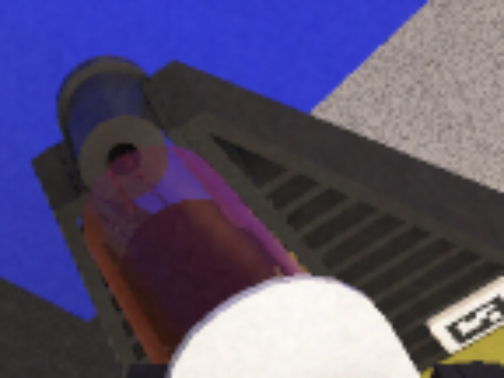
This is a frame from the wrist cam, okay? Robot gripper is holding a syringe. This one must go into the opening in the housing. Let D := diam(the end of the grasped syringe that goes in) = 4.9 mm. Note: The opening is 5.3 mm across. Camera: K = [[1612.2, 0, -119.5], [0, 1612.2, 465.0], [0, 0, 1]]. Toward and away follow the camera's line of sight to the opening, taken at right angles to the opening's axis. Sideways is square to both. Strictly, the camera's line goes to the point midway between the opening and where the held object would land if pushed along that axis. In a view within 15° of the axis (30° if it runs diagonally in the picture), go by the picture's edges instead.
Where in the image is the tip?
(121, 168)
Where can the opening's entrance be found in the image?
(123, 159)
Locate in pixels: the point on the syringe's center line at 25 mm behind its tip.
(157, 219)
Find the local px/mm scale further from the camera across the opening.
6.1
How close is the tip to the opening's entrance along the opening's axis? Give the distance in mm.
2 mm
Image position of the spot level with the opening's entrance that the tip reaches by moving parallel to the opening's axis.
(120, 165)
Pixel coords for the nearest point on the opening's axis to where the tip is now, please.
(124, 162)
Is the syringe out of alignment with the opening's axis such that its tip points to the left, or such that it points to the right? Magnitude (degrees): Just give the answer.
6° left
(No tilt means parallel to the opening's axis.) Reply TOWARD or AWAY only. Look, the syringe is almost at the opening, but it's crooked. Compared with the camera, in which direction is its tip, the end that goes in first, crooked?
AWAY
